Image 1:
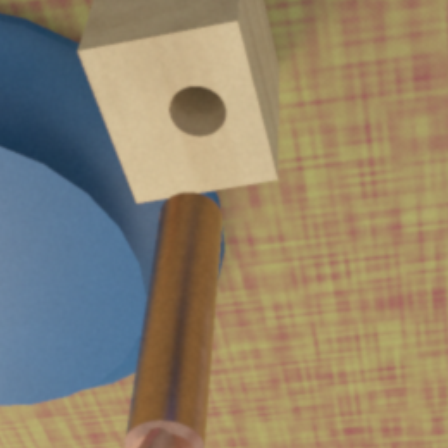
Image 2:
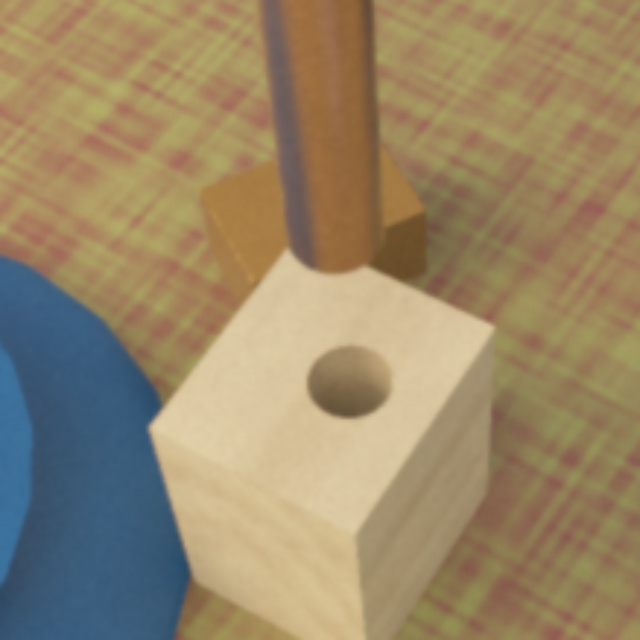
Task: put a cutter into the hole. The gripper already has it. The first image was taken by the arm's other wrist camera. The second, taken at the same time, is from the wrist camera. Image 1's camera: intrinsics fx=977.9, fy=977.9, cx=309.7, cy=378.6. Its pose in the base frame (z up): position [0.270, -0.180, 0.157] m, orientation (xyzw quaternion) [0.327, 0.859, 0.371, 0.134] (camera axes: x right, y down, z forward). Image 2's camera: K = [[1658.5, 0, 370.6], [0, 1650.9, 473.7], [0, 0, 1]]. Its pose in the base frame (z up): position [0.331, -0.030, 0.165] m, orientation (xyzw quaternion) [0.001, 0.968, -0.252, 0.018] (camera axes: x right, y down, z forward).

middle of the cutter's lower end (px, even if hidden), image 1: (191, 214)
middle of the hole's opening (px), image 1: (197, 111)
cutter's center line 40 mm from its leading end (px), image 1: (167, 418)
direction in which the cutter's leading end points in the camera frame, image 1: [-0.01, -0.72, 0.69]
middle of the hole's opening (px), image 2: (350, 381)
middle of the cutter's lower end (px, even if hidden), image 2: (336, 240)
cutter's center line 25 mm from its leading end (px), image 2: (319, 51)
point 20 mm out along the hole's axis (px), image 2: (340, 271)
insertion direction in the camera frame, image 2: [0.04, 0.49, 0.87]
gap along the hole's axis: 26.5 mm
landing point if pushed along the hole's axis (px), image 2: (349, 390)
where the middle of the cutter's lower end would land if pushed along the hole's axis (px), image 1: (202, 116)

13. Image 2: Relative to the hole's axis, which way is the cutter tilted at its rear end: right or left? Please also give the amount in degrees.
0 degrees

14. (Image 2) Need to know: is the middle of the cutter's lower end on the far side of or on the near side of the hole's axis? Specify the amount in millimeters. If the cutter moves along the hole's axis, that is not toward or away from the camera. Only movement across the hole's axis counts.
near side, 1.2 mm

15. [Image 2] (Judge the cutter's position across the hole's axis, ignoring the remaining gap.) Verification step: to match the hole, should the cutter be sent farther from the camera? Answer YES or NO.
YES

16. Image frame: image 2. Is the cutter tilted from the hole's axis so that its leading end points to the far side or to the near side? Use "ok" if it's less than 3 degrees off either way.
ok

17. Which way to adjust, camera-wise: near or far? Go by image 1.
Near.
